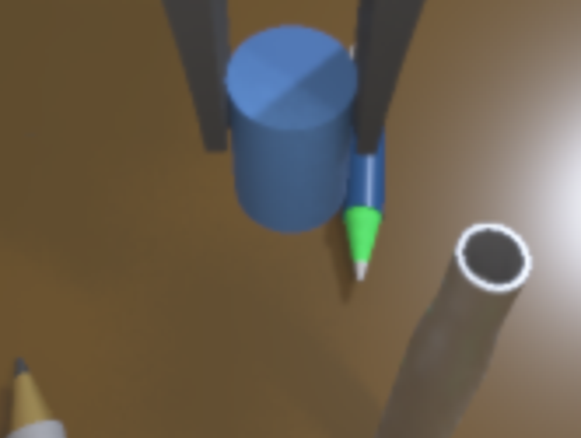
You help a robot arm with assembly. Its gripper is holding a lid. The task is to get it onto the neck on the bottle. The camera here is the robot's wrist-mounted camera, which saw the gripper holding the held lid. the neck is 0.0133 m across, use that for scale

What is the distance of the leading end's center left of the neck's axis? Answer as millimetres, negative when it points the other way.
36
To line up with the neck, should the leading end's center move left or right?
right
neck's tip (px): (493, 256)
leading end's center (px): (290, 183)
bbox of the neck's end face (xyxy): [455, 222, 531, 291]
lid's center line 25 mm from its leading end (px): (291, 94)
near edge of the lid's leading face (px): (273, 231)
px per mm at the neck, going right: 5.9
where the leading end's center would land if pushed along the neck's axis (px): (287, 220)
